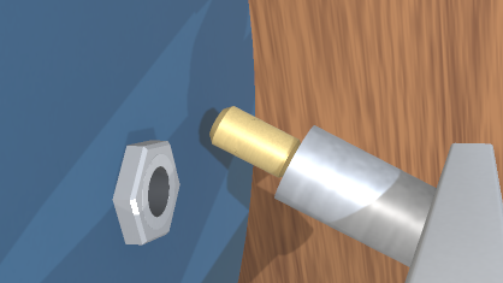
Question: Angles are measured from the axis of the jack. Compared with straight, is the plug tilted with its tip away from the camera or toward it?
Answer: It's tilted with its tip toward the camera.
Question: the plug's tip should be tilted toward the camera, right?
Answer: no
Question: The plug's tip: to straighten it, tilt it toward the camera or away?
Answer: Away, by 11°.
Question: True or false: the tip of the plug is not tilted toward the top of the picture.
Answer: False
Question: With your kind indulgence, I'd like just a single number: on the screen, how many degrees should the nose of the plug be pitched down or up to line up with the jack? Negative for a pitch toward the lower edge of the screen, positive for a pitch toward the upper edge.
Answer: -25°
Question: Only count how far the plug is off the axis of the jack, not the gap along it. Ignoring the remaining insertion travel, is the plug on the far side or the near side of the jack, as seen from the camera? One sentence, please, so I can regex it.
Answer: It is on the far side.
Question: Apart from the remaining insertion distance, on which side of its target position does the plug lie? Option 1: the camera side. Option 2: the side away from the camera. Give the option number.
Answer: 2
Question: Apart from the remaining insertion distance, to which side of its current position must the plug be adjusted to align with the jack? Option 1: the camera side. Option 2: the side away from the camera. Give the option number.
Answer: 1
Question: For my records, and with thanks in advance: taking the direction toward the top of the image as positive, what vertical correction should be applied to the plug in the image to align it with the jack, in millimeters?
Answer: -8.5 mm
